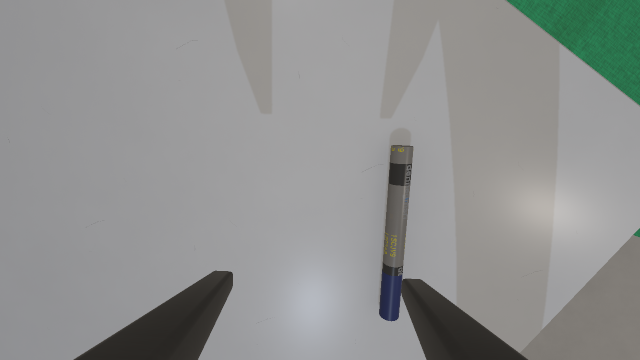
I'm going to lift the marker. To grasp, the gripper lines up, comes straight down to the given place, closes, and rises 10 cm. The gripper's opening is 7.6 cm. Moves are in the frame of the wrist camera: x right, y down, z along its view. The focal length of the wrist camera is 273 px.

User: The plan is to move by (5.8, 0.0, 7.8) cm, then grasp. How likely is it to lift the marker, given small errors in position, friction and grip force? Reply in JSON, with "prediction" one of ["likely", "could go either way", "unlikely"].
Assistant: {"prediction": "unlikely"}

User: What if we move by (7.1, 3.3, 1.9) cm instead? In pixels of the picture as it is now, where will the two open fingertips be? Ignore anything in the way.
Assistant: (381, 328) and (527, 334)

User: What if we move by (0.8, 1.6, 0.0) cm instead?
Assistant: (250, 315) and (419, 322)
